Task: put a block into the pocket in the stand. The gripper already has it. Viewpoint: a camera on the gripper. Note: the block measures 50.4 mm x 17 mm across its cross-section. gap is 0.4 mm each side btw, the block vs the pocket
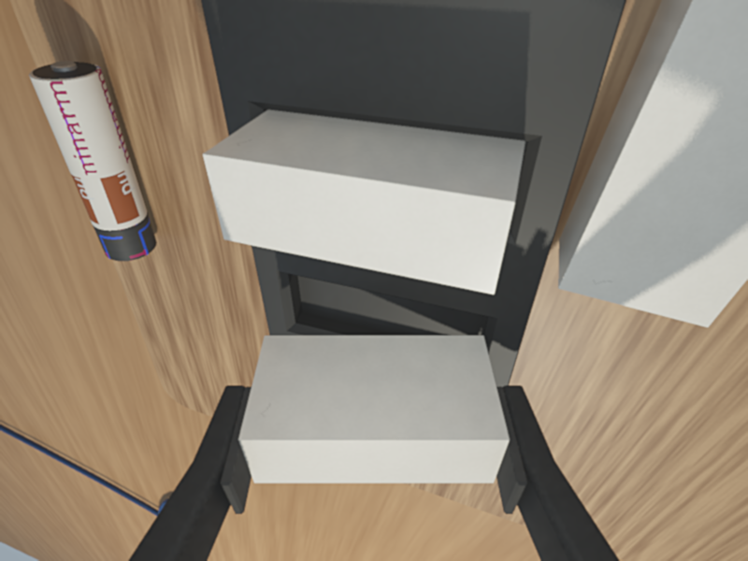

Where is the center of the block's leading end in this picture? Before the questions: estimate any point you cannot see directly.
(373, 359)
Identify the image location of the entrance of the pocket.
(379, 325)
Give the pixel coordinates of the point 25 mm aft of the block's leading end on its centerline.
(373, 456)
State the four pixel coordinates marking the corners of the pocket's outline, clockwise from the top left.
(284, 278), (487, 322), (475, 372), (292, 327)
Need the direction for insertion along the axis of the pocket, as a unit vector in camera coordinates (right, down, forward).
[0.31, -0.60, 0.74]
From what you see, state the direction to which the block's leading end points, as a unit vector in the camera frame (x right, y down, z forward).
[0.00, -0.65, 0.76]
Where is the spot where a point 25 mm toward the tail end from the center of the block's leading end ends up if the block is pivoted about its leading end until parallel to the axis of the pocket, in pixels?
(335, 449)
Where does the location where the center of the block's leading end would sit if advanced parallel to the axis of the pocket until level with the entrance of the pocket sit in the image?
(384, 333)
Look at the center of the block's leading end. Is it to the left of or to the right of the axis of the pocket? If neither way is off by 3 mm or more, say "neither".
neither
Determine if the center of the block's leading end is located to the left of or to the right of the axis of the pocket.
Right
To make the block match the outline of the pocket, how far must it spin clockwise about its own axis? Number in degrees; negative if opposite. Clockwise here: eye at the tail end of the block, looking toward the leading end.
0
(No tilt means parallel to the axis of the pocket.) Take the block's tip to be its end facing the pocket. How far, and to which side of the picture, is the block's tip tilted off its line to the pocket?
18° to the left
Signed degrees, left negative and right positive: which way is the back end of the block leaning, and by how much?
+18°
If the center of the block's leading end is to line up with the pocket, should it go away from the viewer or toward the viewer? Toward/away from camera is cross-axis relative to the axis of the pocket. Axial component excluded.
Toward
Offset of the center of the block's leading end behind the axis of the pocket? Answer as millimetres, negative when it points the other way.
2.0
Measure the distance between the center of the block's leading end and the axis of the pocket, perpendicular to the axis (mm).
2.8 mm
